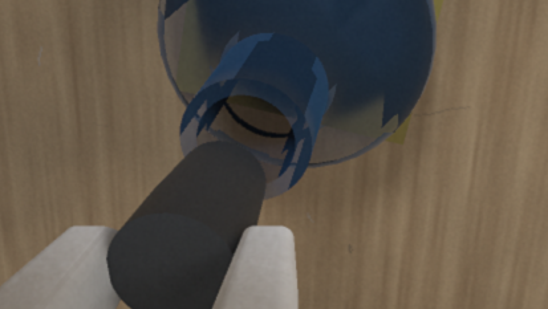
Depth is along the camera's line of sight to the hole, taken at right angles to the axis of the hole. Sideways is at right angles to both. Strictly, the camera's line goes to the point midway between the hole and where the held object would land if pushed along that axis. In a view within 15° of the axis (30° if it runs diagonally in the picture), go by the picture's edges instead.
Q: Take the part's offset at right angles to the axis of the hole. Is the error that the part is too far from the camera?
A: Yes
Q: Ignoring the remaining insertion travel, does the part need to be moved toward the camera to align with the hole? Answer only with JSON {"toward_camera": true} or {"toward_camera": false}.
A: {"toward_camera": true}
